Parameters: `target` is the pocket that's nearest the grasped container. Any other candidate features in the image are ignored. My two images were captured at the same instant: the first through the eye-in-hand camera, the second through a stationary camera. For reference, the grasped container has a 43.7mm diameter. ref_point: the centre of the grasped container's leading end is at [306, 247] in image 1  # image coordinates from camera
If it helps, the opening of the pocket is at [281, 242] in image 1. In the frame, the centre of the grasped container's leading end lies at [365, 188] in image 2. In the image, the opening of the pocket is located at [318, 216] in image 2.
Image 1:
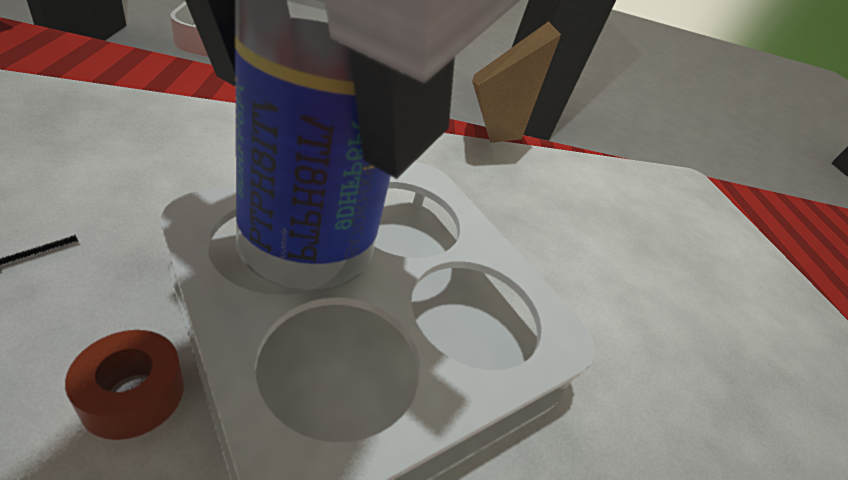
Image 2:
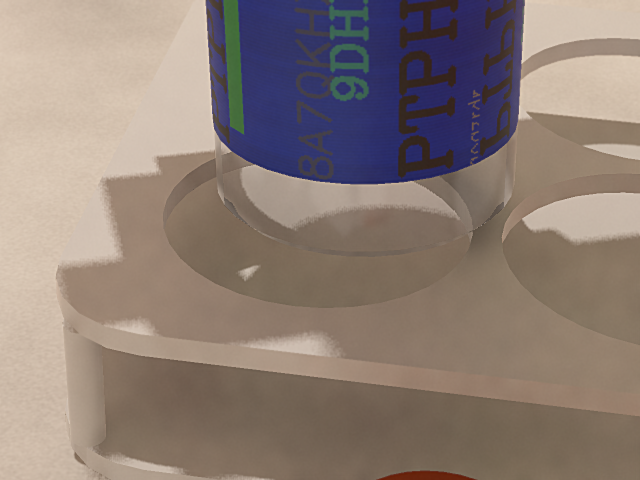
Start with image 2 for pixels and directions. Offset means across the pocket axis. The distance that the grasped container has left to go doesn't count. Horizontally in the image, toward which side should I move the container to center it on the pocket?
The left.

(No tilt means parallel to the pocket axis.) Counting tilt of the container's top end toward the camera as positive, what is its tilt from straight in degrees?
-3°

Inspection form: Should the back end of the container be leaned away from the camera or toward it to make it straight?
The back end should be leaned 3° toward the camera.

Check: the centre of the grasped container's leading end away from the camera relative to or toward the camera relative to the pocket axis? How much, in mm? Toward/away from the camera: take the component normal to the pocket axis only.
away, 6 mm

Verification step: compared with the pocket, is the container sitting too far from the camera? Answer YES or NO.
YES

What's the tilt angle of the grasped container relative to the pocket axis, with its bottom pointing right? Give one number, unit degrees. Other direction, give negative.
3

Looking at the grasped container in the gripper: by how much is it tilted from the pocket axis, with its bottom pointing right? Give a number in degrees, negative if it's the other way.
3
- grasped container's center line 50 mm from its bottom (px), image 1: [323, 105]
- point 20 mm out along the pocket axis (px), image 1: [283, 196]
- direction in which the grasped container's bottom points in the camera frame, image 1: [-0.24, 0.77, 0.59]
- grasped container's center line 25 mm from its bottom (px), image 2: [364, 30]
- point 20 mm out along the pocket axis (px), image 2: [323, 94]
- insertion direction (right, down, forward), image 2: [-0.04, 0.83, 0.55]
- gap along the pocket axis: 2 mm
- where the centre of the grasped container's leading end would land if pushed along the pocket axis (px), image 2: [364, 198]
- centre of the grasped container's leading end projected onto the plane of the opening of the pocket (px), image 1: [306, 250]
